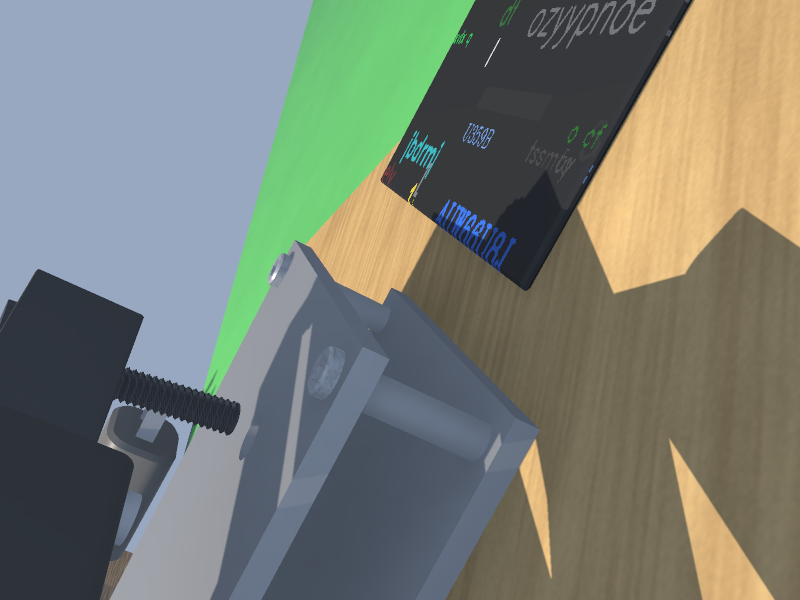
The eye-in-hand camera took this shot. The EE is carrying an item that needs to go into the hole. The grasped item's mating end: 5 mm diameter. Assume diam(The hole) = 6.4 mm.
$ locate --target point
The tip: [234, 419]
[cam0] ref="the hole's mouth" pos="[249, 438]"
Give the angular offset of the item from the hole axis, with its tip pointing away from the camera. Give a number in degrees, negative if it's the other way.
+5
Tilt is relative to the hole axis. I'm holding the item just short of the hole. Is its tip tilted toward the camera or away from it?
Away from the camera.
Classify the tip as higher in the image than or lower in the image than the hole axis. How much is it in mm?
higher, 1.7 mm
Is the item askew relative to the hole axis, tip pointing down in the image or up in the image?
up
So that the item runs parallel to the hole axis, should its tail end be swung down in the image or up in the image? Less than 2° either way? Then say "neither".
up
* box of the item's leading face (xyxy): [227, 402, 241, 435]
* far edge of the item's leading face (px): [229, 417]
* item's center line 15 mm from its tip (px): [131, 387]
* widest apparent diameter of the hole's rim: 46 px
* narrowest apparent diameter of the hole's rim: 9 px
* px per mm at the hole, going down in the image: 7.2
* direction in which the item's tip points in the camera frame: [0.86, 0.34, 0.38]
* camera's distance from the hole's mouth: 13.6 cm
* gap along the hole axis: 2.8 mm
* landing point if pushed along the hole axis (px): [251, 426]
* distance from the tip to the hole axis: 2.4 mm
